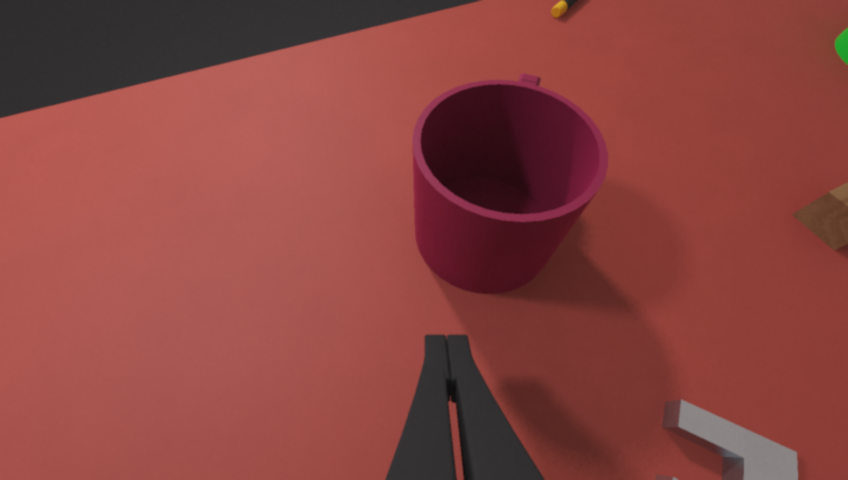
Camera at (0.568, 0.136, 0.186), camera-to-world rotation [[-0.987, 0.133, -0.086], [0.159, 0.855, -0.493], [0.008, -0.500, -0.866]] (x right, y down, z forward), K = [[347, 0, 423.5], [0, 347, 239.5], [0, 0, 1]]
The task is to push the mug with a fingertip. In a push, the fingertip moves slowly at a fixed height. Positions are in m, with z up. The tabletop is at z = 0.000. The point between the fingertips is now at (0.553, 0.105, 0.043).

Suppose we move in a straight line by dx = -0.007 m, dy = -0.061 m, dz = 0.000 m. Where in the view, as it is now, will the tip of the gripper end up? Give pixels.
(436, 219)

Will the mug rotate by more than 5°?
Yes

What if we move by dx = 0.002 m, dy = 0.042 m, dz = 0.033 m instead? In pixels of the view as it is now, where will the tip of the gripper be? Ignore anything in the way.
(476, 477)

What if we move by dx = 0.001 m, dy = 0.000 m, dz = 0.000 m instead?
(442, 345)
